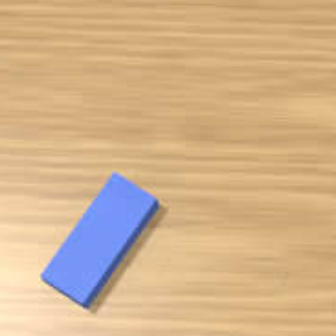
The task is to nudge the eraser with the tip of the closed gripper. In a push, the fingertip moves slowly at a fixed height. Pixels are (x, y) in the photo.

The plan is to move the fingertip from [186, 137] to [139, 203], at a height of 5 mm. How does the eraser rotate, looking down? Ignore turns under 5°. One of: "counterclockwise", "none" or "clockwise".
none
